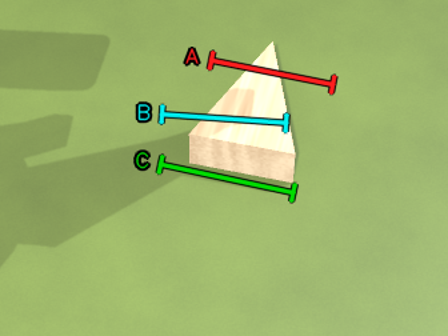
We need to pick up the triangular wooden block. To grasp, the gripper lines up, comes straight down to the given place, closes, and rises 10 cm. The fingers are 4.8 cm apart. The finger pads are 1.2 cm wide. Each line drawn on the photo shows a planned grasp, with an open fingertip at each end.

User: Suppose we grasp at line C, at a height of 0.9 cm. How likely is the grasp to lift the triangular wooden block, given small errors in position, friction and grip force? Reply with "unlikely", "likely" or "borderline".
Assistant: unlikely
